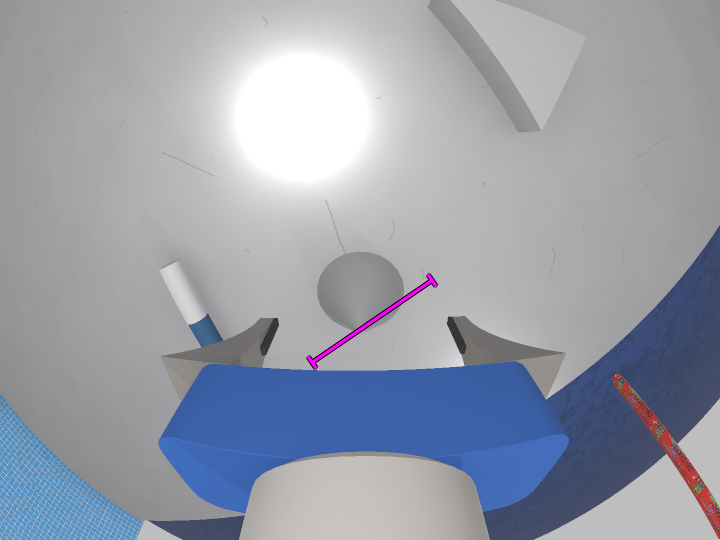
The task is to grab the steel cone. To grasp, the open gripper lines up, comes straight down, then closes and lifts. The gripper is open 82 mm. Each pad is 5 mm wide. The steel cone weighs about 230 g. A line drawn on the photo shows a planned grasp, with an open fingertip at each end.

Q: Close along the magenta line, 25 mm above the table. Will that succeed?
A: No.

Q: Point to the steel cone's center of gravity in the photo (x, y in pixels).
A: (360, 301)
